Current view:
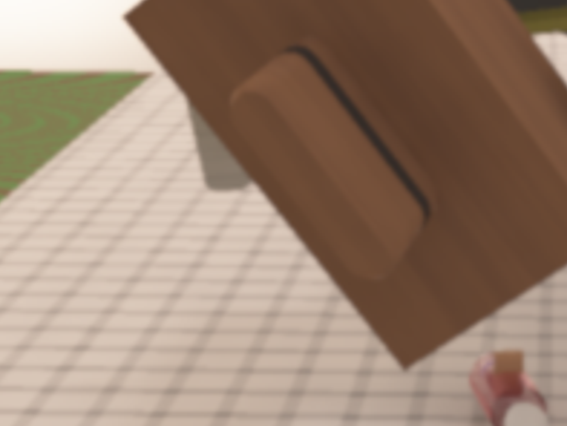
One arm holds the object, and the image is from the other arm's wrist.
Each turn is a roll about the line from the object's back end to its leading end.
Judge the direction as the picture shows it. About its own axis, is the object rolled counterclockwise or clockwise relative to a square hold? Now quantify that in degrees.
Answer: counterclockwise, 28 deg
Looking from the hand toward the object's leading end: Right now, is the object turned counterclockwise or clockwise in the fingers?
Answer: clockwise
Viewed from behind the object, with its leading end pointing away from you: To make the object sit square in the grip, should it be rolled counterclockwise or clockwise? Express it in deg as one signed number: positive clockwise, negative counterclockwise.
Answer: -28
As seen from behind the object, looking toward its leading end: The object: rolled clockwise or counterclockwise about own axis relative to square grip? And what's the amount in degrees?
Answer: clockwise, 28 deg
